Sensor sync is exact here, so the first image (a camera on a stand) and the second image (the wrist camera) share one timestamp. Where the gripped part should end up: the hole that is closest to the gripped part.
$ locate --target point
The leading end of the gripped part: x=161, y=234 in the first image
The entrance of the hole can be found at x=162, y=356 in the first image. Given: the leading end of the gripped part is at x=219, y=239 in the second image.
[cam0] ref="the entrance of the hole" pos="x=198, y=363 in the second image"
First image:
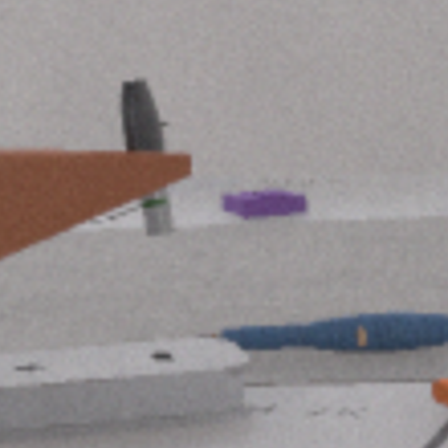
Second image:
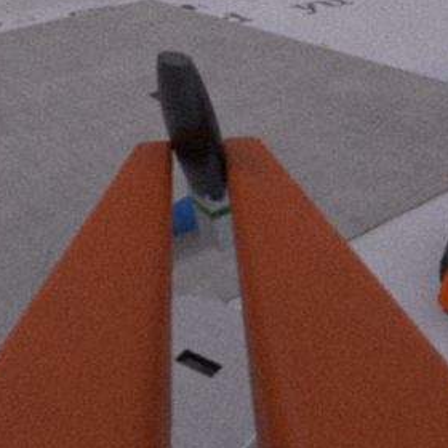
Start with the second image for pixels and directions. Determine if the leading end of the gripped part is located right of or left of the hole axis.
right
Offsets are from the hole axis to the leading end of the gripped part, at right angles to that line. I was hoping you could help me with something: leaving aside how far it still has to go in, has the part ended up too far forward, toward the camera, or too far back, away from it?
forward
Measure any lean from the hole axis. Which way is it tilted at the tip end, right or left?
right
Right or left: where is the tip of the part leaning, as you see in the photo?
right
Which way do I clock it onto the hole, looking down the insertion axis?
Counterclockwise
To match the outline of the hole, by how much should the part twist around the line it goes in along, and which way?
Anticlockwise, 27.9°.
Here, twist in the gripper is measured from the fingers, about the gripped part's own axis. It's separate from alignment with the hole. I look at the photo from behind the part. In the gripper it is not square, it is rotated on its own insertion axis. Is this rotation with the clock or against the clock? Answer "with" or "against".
against
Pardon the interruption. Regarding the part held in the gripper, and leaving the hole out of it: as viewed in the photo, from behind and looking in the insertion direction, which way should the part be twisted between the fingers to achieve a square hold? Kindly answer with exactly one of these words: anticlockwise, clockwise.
clockwise
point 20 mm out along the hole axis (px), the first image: x=157, y=270
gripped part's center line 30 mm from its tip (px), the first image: x=138, y=103
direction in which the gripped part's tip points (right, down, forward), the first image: [0.17, 0.98, -0.04]
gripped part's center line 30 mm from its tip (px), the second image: x=180, y=84
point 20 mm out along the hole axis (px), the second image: x=193, y=272
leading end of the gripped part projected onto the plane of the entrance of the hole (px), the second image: x=226, y=375
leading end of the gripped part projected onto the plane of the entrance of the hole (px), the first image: x=168, y=361
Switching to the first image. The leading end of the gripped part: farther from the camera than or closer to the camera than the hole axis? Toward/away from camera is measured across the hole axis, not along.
closer
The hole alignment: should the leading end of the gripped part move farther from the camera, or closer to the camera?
farther
